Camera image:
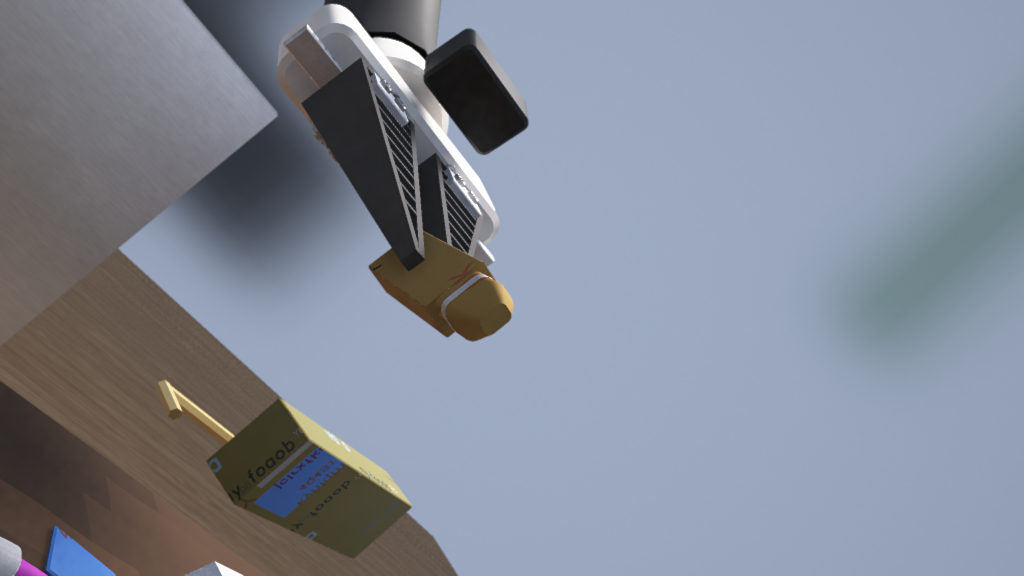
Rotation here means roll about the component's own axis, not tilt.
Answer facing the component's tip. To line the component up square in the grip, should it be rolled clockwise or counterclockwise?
Counterclockwise
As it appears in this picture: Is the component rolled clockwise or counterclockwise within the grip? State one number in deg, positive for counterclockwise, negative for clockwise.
-5
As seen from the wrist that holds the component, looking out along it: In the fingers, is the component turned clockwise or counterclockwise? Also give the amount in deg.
5 degrees counterclockwise
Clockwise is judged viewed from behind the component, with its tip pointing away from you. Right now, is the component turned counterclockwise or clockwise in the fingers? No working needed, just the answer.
Counterclockwise
